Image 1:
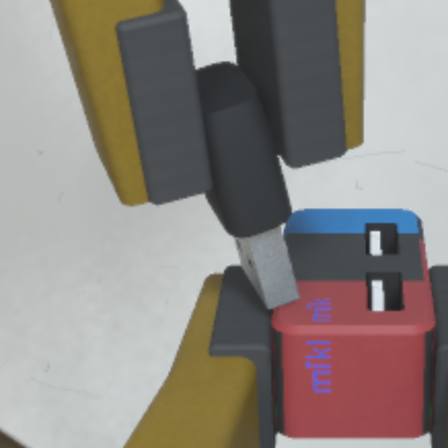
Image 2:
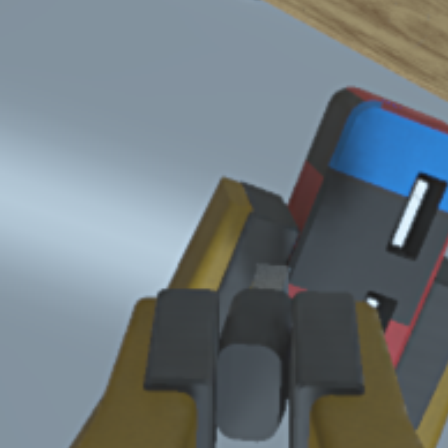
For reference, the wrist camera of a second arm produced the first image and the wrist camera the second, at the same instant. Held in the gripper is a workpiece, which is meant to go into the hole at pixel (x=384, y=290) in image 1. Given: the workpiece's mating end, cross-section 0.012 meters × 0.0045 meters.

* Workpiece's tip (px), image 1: (270, 282)
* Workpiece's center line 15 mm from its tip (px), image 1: (243, 187)
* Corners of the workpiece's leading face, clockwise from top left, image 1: (241, 267), (272, 255), (300, 299), (268, 311)
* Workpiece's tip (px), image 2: (272, 304)
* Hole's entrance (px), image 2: (367, 334)
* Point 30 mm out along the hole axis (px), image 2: (417, 403)
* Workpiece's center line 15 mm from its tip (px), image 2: (260, 346)
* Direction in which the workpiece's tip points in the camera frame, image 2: [0.12, -0.38, 0.92]
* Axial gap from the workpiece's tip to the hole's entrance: 1 mm
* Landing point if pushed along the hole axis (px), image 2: (270, 301)
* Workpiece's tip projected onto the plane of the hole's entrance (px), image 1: (270, 291)
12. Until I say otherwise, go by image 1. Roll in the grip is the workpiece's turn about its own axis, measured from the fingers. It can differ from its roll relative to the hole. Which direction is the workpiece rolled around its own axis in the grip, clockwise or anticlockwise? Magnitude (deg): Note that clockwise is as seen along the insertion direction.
1° clockwise
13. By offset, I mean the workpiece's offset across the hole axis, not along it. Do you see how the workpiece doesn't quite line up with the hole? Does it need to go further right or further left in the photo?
It needs to go further right.
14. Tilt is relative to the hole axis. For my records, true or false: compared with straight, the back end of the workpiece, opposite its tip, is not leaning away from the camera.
True
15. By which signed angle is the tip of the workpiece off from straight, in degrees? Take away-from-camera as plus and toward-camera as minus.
+11°
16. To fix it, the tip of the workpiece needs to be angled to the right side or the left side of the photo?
It needs to be angled to the left side.
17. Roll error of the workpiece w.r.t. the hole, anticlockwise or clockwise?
Anticlockwise
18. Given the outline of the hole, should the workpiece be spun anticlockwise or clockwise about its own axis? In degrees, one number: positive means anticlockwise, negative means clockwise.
-20
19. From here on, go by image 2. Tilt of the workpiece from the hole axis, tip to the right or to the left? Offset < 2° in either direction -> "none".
Right
